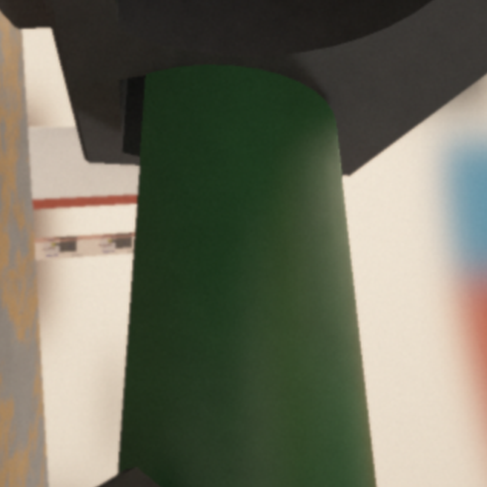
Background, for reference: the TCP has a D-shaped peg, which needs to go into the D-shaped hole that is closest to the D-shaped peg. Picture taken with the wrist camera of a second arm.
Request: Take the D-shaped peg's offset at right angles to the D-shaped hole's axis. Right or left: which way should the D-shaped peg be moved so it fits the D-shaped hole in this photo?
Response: left
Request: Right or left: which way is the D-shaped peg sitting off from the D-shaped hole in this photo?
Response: right
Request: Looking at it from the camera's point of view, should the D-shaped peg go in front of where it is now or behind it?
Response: behind
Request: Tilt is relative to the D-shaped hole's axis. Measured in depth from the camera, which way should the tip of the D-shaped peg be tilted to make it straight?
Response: Toward the camera
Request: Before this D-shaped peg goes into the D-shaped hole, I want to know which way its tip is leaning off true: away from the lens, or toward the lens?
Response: Away from the lens
